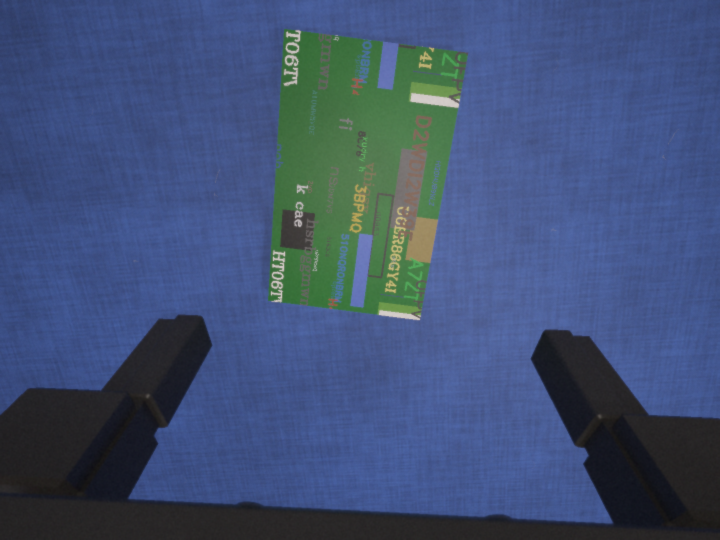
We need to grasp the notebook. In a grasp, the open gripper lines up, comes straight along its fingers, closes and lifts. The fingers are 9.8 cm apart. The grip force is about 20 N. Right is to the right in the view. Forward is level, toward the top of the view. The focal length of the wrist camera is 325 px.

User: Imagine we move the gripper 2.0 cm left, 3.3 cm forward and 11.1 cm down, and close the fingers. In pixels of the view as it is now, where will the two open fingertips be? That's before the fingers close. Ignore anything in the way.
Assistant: [257, 203] and [418, 209]

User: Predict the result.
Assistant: A finger hits the notebook on the way in.
